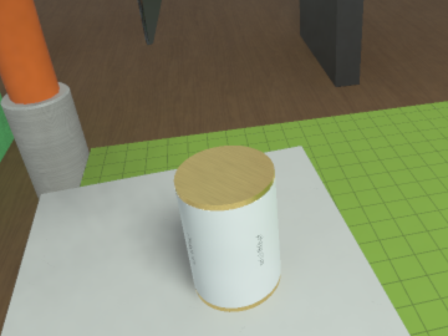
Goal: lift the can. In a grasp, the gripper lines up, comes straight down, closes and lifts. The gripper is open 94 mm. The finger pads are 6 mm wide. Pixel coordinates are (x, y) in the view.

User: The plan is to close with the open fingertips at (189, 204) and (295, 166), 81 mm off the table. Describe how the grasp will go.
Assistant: A finger hits the can on the way in.
